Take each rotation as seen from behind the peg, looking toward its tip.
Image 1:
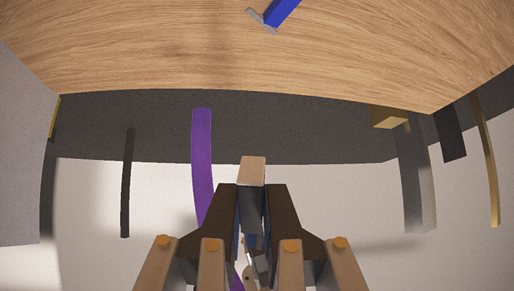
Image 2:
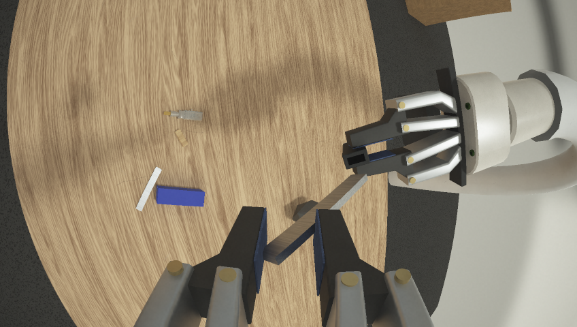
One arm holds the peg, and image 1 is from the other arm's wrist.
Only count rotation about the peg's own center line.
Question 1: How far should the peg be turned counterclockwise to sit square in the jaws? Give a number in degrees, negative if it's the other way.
-27
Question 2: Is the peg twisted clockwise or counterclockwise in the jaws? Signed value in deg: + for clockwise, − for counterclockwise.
-27
